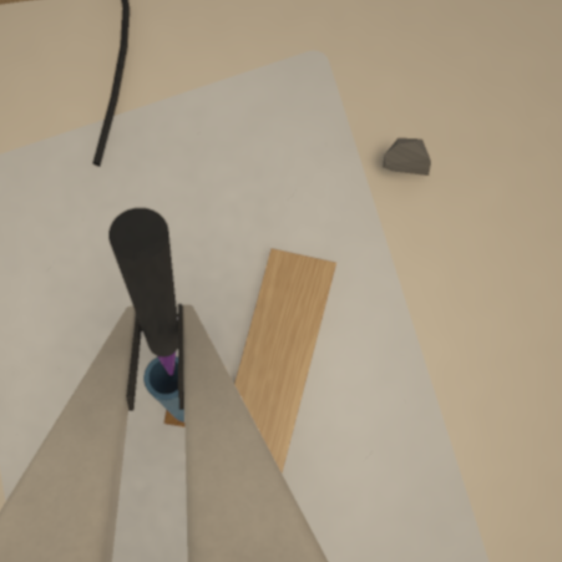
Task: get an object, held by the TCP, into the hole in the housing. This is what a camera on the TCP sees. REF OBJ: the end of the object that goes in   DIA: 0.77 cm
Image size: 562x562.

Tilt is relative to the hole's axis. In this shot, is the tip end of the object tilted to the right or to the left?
It's tilted to the left.
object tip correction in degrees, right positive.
5
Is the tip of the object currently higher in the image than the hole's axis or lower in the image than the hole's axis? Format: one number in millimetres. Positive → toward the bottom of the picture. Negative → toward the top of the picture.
-0.3
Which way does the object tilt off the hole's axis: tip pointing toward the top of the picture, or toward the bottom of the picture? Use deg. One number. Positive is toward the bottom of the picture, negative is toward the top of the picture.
0
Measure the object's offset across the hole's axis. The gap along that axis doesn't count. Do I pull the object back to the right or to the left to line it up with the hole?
left
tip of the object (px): (170, 373)
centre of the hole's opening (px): (166, 376)
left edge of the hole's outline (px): (148, 377)
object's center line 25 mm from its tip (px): (166, 355)
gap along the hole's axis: 4.4 mm
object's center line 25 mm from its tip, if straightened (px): (159, 354)
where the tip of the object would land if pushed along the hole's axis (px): (172, 375)
